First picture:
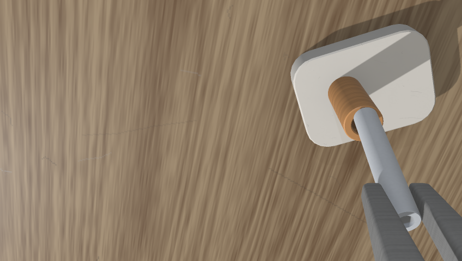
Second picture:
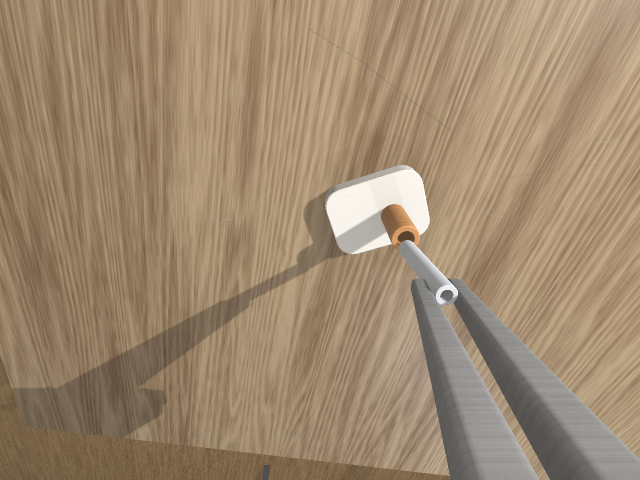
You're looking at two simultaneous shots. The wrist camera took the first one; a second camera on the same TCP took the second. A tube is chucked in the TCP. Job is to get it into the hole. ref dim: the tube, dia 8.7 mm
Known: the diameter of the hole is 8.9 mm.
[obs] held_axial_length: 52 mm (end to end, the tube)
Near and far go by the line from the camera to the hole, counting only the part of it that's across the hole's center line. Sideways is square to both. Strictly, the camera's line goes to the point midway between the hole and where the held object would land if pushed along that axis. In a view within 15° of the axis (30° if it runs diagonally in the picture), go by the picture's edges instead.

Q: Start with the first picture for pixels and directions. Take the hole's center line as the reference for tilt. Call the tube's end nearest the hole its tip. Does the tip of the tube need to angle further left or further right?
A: Further left
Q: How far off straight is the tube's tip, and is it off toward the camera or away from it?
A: 6.3°, toward the camera
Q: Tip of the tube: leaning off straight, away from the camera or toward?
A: Toward
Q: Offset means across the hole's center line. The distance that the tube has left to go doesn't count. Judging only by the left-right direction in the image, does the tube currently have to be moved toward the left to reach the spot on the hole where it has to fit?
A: Yes
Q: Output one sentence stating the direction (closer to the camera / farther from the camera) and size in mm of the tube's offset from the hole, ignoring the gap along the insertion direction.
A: The tube is 3.6 mm closer to the camera.
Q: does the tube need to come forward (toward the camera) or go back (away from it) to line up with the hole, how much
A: back, 3.6 mm
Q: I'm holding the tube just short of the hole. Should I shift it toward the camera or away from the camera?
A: I should shift it away from the camera.
